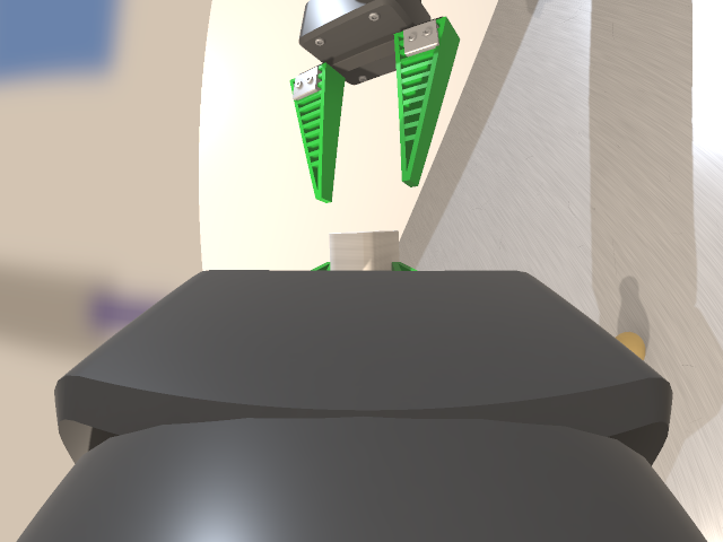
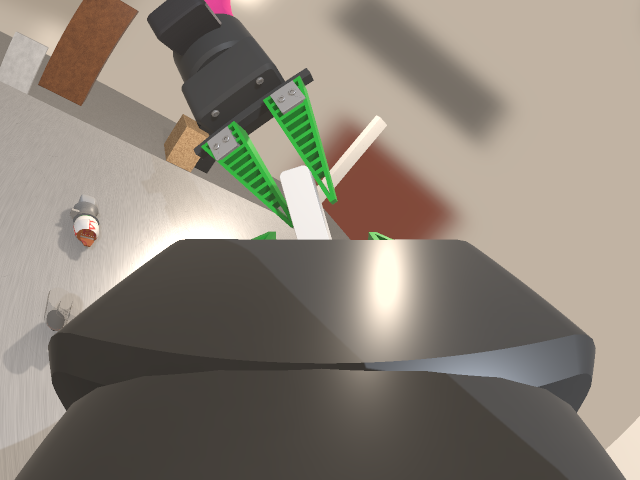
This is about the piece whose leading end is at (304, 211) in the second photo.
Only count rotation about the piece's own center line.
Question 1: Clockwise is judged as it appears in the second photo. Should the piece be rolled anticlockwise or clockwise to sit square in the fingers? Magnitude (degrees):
17° anticlockwise
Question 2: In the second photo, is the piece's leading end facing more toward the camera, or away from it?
Toward
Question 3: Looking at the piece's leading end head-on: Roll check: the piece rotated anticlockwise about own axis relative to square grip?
No
